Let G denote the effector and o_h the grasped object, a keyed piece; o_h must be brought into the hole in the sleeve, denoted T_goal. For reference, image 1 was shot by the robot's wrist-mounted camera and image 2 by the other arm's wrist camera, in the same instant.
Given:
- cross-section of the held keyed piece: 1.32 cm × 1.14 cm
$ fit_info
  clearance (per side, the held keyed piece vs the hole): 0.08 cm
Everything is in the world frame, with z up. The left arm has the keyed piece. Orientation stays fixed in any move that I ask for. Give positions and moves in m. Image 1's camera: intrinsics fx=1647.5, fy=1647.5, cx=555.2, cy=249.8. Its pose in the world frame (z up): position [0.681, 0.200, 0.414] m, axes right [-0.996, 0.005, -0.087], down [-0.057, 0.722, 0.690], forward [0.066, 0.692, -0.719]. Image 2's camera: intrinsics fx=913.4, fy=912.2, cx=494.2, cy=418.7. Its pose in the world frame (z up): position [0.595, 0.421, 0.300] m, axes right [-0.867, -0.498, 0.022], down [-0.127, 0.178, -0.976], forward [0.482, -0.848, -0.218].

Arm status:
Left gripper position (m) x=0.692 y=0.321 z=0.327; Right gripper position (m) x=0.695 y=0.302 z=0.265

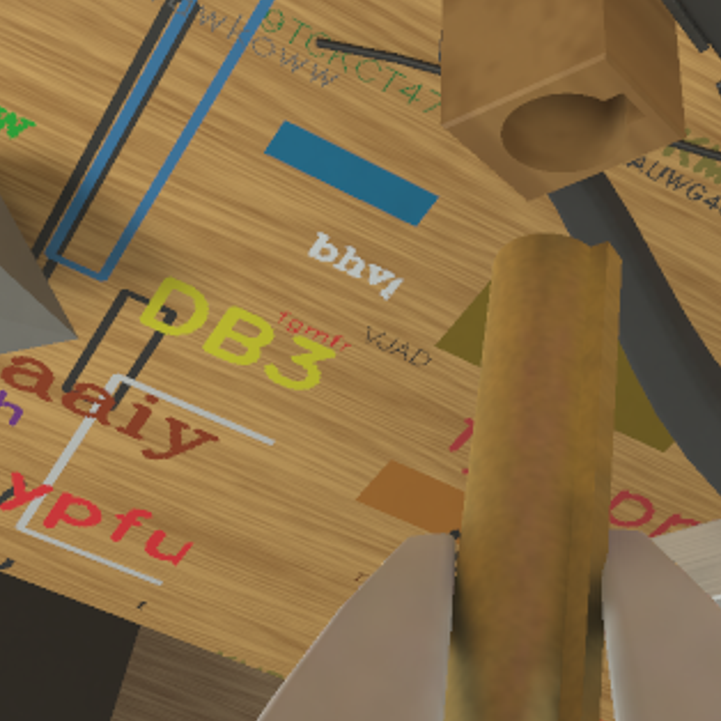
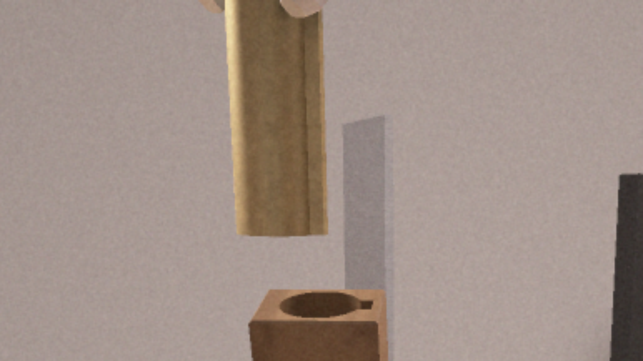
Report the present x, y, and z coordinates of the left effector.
x=0.692 y=0.321 z=0.327
